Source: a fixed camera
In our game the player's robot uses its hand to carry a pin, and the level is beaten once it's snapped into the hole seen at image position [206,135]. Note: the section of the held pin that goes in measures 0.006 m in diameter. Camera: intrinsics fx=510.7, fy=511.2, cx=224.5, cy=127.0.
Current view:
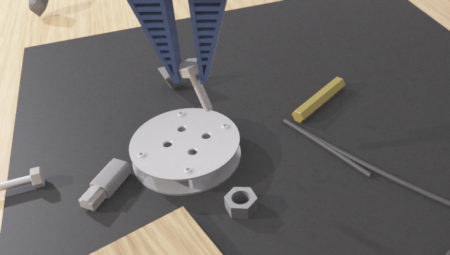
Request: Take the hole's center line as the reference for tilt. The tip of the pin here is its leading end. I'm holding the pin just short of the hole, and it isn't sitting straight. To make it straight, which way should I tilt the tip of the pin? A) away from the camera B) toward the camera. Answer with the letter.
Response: A

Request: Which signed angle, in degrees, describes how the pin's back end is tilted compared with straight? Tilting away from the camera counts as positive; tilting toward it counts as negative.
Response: +4°

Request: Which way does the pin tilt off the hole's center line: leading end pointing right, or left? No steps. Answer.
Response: Right

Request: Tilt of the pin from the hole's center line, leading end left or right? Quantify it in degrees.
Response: Right, 15°

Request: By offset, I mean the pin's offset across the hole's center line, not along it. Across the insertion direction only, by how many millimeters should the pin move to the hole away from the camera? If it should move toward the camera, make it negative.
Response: +16 mm

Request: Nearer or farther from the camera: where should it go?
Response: farther

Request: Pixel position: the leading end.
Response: (208, 109)

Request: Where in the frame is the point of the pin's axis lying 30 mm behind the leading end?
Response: (192, 72)

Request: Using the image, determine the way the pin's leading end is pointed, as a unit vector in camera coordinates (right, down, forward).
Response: [0.34, 0.77, 0.55]

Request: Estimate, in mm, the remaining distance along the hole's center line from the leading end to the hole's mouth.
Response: 35 mm

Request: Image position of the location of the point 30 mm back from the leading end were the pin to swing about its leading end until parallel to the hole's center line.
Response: (204, 71)

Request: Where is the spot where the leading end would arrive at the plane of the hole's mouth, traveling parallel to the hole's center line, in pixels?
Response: (213, 148)
